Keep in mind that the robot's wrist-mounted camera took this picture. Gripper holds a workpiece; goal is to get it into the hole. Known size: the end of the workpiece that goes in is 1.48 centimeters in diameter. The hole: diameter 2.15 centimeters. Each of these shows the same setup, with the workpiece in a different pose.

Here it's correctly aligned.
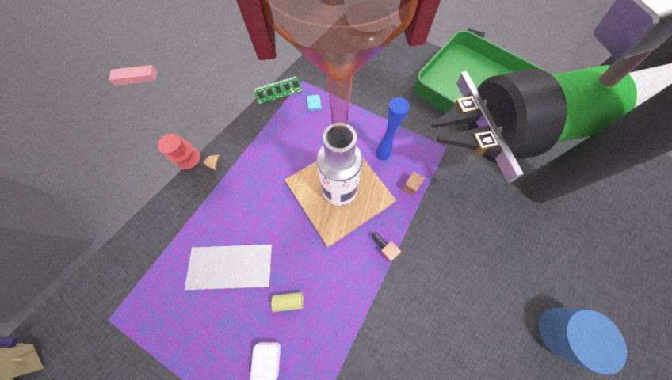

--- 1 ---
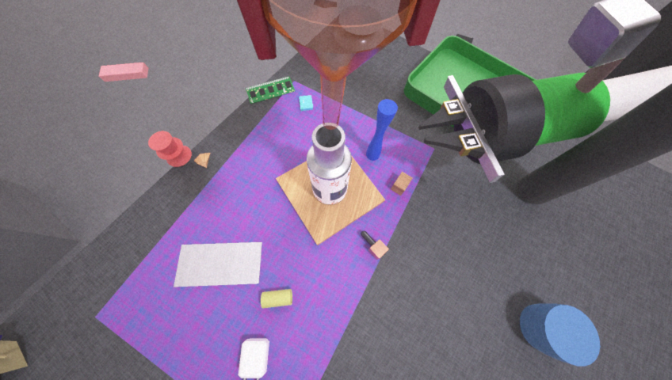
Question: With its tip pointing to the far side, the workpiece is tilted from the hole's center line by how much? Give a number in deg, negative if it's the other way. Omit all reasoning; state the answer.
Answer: 0
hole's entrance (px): (328, 136)
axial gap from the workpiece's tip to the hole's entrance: 24.9 mm

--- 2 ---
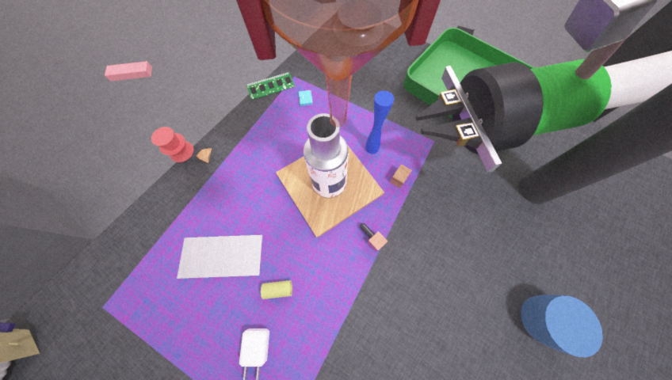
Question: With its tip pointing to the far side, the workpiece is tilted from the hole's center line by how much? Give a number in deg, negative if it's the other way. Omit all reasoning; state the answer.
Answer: +1
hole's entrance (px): (323, 126)
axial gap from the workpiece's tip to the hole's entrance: 23.6 mm

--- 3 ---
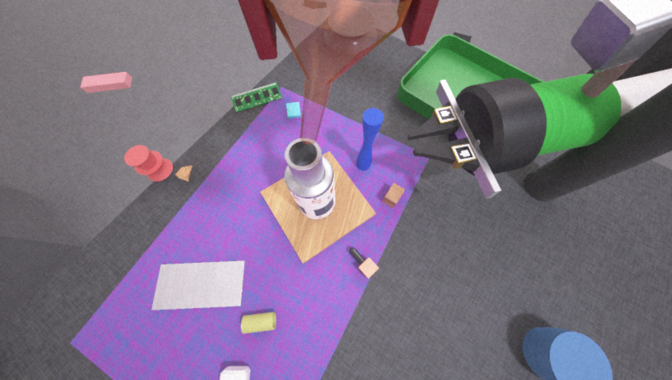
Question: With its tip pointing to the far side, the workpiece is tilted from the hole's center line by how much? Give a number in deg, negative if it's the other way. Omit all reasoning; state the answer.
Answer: -9
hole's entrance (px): (302, 153)
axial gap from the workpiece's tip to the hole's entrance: 16.6 mm

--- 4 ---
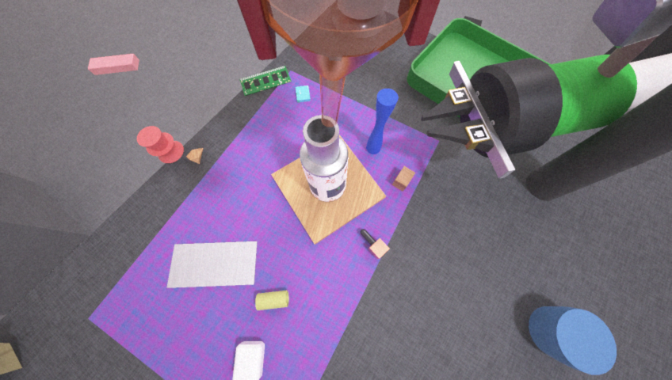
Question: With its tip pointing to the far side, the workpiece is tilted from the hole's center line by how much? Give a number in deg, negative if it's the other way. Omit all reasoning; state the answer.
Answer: 0
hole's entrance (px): (321, 130)
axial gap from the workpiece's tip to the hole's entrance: 8.4 mm
